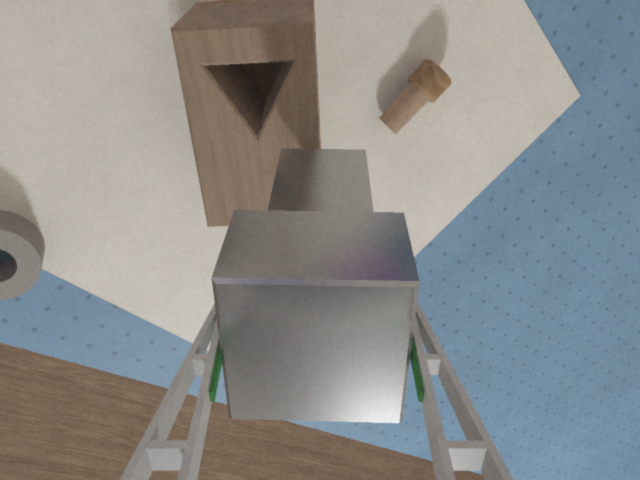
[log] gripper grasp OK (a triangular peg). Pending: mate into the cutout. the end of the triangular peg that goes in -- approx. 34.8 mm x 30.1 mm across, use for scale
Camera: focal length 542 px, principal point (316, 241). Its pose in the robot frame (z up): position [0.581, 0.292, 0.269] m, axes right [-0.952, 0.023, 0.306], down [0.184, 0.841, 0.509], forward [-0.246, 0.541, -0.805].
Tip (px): (323, 171)
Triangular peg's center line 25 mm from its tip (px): (321, 198)
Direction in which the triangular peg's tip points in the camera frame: [0.03, -0.52, 0.85]
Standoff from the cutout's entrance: 9.3 mm
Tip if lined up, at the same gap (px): (249, 97)
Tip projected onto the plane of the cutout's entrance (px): (322, 162)

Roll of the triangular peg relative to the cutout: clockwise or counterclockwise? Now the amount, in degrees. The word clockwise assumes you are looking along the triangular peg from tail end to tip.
3 degrees clockwise

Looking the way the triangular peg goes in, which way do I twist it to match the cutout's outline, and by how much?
Counterclockwise, 3°

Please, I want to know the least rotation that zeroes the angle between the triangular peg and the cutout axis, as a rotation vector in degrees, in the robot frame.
[-2, -2, 0]

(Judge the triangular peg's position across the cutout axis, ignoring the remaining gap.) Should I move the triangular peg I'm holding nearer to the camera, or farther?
I should move it nearer.

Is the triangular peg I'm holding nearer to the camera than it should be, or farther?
It's farther than it should be.

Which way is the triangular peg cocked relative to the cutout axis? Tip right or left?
Right

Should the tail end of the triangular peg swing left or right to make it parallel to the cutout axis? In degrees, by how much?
2 degrees right

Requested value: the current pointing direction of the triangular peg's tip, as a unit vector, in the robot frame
[-0.33, 0.02, -0.94]

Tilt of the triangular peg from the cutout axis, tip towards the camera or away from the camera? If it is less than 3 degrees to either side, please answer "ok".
ok

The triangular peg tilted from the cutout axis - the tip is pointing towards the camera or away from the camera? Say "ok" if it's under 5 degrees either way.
ok

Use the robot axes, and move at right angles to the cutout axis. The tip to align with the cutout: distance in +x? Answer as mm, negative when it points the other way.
26.8
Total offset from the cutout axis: 42.9 mm
